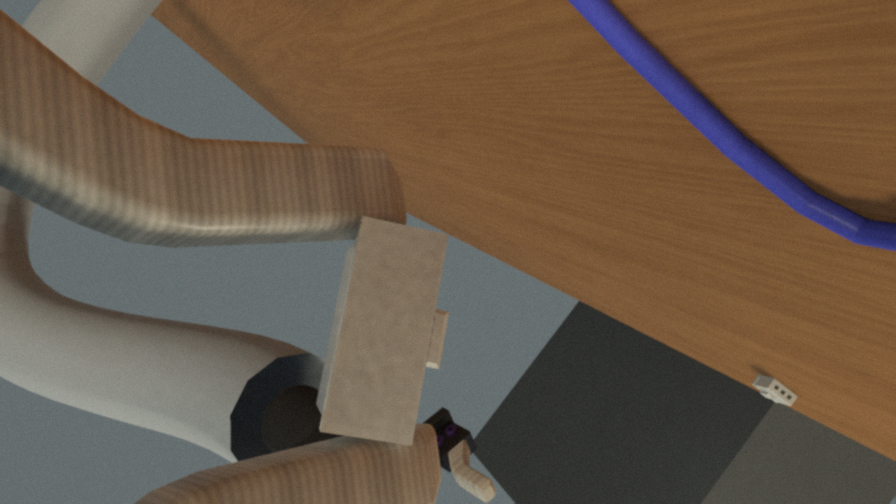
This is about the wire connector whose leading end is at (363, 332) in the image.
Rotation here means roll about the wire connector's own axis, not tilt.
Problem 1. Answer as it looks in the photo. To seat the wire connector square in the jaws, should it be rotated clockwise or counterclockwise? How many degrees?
18 degrees counterclockwise
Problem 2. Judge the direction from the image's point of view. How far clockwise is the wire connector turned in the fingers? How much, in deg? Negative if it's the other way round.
+18
